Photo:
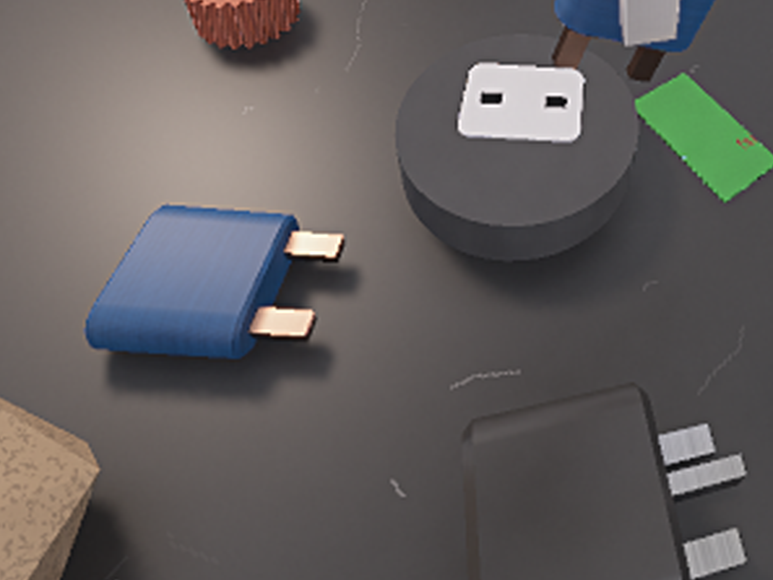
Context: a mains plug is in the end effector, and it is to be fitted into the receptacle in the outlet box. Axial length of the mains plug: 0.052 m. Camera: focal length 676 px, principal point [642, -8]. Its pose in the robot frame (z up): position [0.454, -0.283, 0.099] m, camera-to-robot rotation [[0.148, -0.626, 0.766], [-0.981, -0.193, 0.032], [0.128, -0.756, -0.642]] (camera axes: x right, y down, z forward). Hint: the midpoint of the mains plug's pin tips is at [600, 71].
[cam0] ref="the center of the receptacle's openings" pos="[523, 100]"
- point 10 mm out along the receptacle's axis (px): [524, 80]
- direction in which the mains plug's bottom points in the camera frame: [-0.40, 0.80, 0.45]
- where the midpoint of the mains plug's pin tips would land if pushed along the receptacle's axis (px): [588, 171]
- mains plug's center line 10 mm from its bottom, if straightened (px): [604, 45]
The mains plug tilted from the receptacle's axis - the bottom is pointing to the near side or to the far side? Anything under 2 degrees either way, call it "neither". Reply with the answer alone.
near side
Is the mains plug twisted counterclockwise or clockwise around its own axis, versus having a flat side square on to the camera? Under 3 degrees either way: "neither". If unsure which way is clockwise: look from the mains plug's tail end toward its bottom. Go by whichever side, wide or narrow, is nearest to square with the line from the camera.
counterclockwise
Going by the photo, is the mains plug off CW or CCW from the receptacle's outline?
It's off 11° CCW.
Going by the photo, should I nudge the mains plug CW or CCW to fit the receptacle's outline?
Nudge it 11° CW.
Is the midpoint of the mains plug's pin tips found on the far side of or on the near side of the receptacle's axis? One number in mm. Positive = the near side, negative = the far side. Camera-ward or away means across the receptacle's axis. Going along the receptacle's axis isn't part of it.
+28
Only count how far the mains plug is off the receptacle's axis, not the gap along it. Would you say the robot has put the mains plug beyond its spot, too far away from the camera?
No
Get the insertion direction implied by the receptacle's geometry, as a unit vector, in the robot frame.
[0.00, 0.00, -1.00]
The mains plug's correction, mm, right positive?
-23 mm
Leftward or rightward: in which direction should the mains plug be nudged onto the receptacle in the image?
Leftward
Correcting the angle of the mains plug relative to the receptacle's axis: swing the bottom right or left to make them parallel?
right
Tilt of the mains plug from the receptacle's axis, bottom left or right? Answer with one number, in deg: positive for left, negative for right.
+17
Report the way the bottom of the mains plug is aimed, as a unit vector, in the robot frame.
[-0.22, 0.25, -0.94]
